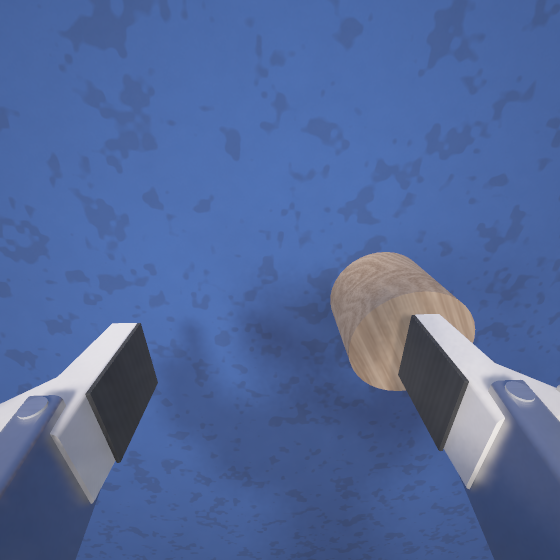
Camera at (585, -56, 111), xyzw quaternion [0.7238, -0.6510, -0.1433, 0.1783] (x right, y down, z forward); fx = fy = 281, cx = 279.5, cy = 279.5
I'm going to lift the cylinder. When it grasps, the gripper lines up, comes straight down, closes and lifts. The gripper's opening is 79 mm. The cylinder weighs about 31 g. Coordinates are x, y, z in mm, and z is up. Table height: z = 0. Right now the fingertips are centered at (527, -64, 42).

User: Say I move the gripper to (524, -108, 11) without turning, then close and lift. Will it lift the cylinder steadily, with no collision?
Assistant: Yes

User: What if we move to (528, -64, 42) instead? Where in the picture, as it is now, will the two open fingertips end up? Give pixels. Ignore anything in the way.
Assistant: (150, 351) and (405, 343)
